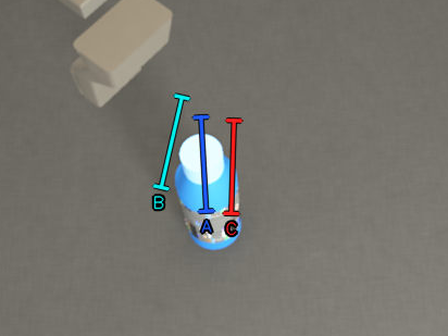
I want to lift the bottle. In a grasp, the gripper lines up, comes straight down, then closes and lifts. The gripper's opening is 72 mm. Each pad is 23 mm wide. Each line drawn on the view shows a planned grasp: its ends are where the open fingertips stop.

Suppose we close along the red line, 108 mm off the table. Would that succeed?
No
